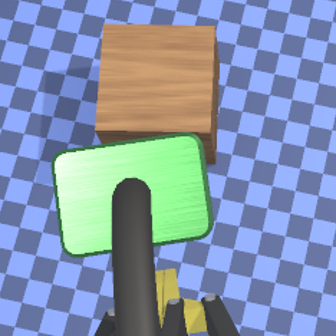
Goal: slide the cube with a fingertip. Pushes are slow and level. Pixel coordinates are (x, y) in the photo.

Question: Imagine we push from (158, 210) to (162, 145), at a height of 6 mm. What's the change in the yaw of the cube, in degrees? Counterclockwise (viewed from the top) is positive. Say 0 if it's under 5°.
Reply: 0

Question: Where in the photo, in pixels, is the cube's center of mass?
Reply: (161, 95)

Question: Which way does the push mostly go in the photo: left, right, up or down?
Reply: up
